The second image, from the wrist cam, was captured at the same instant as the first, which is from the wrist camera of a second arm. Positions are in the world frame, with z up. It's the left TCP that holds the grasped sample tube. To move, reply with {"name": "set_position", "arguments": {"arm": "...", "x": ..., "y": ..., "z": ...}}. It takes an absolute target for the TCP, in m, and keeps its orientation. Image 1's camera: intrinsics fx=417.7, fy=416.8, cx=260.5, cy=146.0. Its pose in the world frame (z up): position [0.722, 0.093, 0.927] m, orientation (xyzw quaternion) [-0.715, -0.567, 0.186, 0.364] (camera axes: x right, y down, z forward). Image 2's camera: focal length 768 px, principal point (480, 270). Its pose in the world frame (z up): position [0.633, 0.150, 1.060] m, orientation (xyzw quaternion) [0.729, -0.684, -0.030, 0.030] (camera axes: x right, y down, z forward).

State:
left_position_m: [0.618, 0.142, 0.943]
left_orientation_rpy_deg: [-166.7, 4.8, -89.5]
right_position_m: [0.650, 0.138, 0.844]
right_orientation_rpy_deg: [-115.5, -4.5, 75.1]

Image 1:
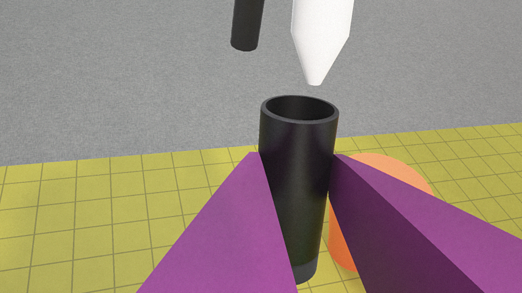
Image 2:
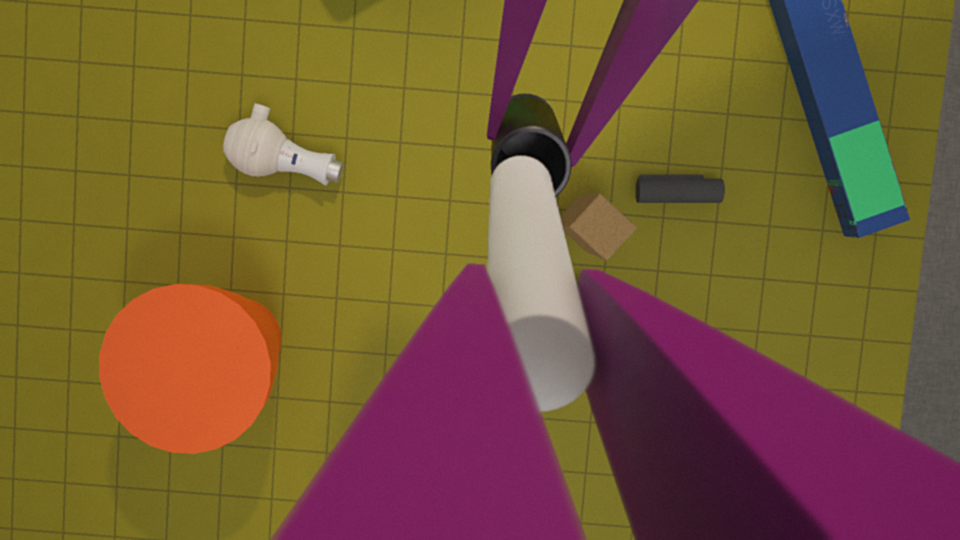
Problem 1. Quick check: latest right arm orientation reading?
[-115.5, -4.5, 75.1]
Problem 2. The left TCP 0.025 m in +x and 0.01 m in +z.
{"name": "set_position", "arguments": {"arm": "left", "x": 0.643, "y": 0.142, "z": 0.953}}
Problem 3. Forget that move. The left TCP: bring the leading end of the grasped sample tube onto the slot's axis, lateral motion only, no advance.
{"name": "set_position", "arguments": {"arm": "left", "x": 0.618, "y": 0.139, "z": 0.943}}
